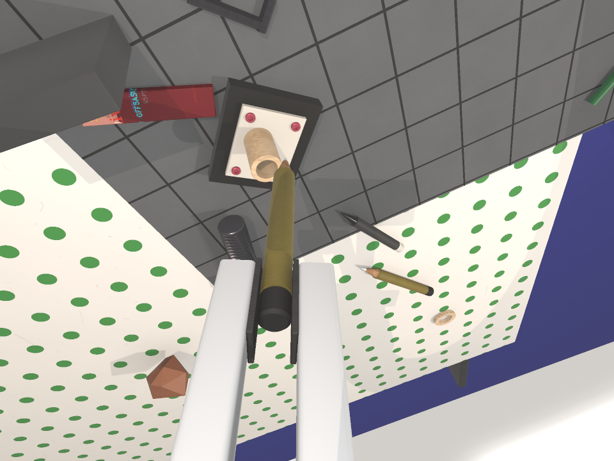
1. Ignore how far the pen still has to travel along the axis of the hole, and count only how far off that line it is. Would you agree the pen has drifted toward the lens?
Yes
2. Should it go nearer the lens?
No
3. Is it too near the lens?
Yes
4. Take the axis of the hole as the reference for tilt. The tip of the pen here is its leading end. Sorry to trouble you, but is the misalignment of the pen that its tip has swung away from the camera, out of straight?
Yes
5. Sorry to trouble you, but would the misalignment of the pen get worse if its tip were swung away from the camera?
Yes
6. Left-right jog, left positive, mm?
11.4 mm
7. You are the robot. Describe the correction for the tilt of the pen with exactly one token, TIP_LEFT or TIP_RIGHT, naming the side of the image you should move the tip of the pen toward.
TIP_LEFT
